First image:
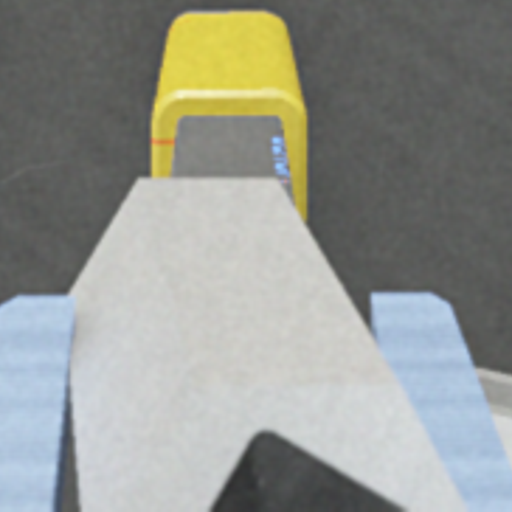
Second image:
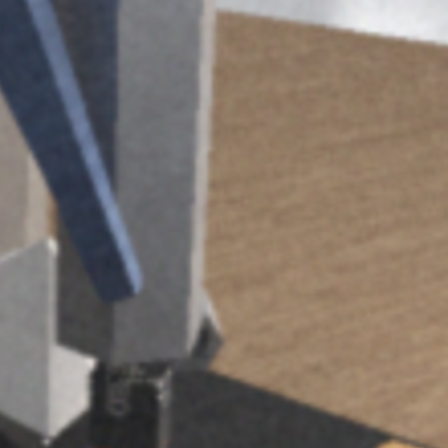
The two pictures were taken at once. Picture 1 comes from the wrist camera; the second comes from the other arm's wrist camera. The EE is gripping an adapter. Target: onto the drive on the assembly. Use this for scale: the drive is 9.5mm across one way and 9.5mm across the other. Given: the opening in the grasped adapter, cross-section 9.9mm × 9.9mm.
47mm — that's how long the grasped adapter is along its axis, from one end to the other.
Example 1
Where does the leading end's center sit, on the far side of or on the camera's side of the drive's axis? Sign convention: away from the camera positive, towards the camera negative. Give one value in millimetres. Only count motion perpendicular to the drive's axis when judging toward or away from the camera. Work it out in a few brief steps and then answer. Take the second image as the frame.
The second image: leading end at (128,336), drive at (130,368)
The first image: leading end at (204,300), drive at (230,276)
Let g be the gap along the axis, d the offset away from the second image's camera, and s the offset to the right in the second image
s ≈ -0.4 mm
In the second image it looks 4.0 mm out along the axis: 0.94 g + 0.34 d = 4.0
In the first image it looks -1.9 mm across the axis (right is positive): -0.99 d - 0.14 s = -1.9
Solving: g = 3.5 mm, d = 2.0 mm
Answer: 2.0

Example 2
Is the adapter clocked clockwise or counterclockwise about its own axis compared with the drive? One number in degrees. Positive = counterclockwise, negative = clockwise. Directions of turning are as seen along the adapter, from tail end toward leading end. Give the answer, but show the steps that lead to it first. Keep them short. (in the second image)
Across its leading end, its midline runs from (75,316) to (183,357)
Matched to the drive, that would run from (58,330) to (199,342)
So it's rolled about 32° clockwise
Answer: -32

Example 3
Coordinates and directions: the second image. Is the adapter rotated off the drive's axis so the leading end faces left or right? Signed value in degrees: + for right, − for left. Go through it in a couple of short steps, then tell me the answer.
Leading end at (128,336)
30 mm back along its center line: (133,103)
If it were straight, that would be at (137,97)
The difference has a component of 3.7 px left
At about 8.45 px/mm, that's 3.7 / 8.45 = 0.4 mm
Its tail end leans asin(0.4 / 30) = 1° that way, so its leading end points right
Answer: 1

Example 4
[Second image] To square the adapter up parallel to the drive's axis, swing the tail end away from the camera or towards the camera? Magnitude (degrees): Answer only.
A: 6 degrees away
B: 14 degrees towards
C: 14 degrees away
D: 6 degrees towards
A
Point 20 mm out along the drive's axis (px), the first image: (232,360)
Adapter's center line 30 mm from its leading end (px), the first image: (252,444)
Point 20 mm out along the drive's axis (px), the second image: (136,213)
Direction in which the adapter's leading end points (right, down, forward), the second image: [0.01, 0.87, 0.50]
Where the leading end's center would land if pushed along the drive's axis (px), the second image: (127,363)
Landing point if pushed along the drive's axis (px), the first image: (204,287)
